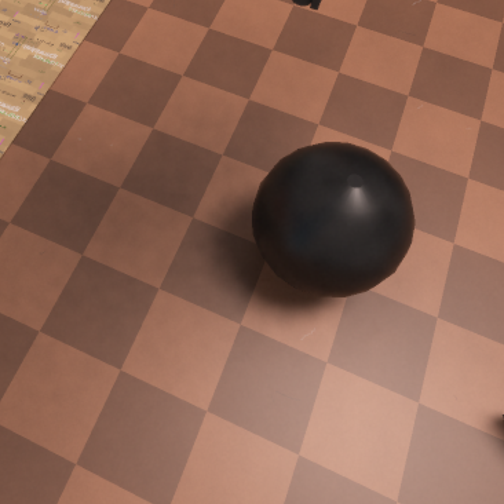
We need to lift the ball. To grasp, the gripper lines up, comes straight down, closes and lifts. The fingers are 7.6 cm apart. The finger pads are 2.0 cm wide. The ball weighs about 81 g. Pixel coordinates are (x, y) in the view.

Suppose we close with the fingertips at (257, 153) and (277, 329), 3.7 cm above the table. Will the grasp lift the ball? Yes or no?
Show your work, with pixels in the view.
Way in: clear.
The fingers overlap it by 2.1 cm from their tips.
They meet a corner or a slope.
That's too steep for friction to hold.
Answer: No
